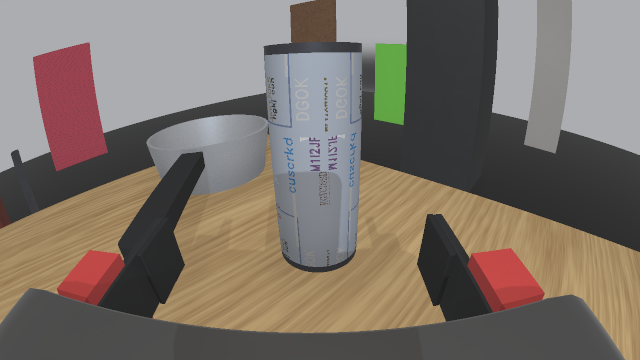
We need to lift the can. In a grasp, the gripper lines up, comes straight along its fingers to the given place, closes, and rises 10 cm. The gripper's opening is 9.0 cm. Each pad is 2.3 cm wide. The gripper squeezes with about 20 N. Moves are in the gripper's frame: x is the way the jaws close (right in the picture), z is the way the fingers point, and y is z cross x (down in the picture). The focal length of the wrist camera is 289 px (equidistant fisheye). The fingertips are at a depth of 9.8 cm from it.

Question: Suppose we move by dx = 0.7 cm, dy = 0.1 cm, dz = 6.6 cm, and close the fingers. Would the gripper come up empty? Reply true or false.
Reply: true

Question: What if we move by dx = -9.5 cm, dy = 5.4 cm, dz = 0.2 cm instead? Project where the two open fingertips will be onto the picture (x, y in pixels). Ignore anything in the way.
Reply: (80, 299) and (204, 324)

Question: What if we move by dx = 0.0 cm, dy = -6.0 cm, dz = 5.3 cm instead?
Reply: (202, 66) and (396, 58)
